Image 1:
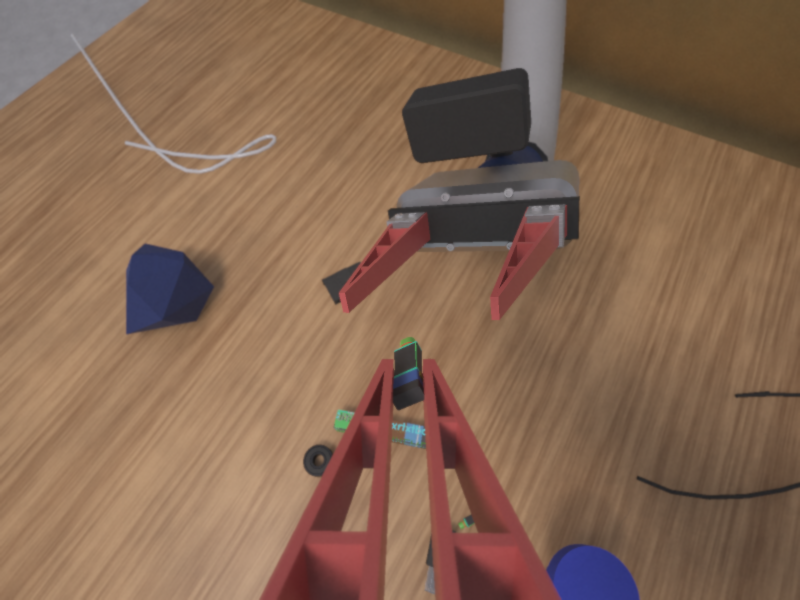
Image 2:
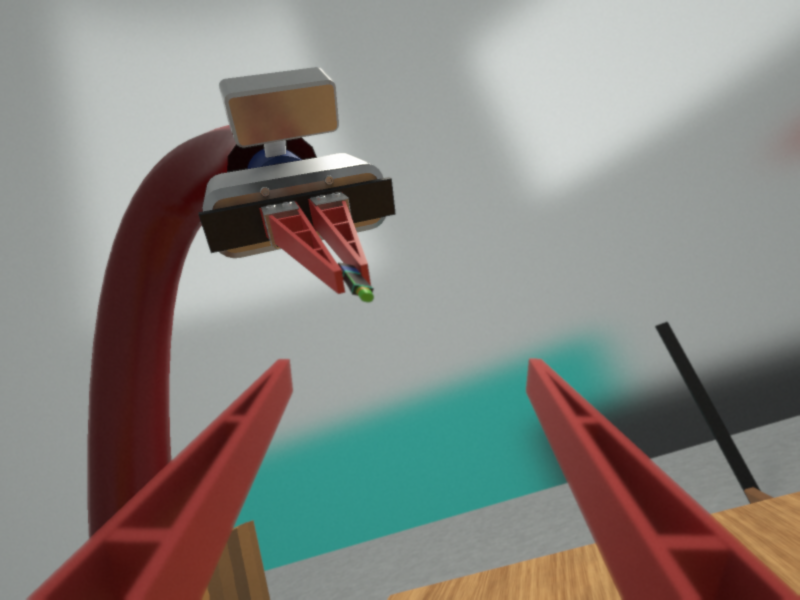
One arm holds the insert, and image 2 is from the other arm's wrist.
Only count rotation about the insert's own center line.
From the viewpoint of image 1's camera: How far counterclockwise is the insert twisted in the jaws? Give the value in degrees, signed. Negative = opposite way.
26
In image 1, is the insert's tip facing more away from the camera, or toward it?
Away
